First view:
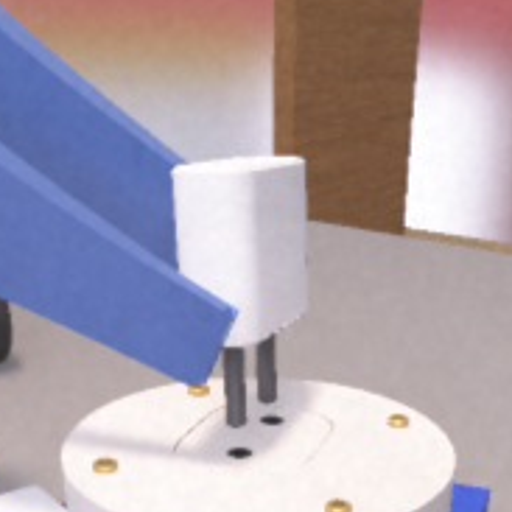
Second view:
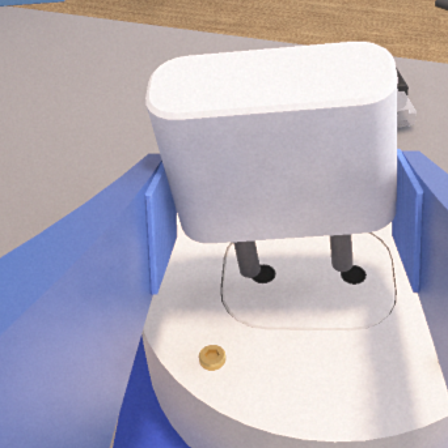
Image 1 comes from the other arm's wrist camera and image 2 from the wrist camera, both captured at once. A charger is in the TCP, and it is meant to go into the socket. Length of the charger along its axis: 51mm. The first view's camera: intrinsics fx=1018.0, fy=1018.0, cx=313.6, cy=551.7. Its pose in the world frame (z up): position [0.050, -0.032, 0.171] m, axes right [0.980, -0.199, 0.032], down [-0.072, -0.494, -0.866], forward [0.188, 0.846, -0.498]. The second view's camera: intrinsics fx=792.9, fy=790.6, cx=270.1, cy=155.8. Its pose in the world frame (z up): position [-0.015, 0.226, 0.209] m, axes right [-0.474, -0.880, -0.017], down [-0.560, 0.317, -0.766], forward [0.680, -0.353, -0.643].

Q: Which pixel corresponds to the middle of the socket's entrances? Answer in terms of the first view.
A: (256, 436)
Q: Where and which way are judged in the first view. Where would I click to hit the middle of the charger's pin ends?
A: (252, 413)
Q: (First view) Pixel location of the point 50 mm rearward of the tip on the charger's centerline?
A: (242, 165)
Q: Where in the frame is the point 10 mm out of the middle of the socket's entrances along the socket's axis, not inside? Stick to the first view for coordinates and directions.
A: (256, 392)
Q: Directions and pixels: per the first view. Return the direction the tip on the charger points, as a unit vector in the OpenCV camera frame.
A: [0.01, 0.92, 0.40]
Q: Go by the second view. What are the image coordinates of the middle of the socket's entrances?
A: (308, 274)
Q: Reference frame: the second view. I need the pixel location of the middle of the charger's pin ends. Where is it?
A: (296, 267)
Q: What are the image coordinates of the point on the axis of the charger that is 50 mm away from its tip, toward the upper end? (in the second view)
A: (269, 78)
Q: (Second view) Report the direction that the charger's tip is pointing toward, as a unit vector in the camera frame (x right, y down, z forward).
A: [0.11, 0.71, 0.70]
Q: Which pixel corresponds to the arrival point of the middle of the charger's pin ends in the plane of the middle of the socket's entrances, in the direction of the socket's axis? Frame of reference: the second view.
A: (296, 281)
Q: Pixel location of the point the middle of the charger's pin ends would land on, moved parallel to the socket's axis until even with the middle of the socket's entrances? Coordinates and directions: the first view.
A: (252, 430)
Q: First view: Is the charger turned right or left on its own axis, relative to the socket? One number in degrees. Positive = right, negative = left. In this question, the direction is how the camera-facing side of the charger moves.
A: 1
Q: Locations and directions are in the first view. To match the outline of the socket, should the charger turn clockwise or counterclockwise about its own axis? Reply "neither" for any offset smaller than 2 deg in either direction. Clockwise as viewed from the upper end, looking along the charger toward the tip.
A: neither
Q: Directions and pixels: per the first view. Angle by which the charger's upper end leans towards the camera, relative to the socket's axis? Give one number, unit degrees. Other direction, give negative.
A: -6
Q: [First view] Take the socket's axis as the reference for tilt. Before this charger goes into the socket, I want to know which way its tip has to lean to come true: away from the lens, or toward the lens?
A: Away from the lens
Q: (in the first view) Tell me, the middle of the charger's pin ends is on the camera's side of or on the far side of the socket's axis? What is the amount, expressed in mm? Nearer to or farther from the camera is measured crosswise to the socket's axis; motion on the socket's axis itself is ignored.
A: far side, 3.0 mm
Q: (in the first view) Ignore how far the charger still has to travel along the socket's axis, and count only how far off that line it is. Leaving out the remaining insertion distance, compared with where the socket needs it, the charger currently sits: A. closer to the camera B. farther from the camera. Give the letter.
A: B
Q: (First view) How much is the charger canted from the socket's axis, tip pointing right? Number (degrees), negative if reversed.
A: 2
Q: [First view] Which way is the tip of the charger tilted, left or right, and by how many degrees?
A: Right, 2 degrees
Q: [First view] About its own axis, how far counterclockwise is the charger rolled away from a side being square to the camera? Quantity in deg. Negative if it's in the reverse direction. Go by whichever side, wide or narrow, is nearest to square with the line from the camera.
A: -21
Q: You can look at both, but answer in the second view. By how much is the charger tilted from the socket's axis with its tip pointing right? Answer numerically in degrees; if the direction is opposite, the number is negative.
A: 5
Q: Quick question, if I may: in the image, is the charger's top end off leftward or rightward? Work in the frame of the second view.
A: It is off 5° leftward.
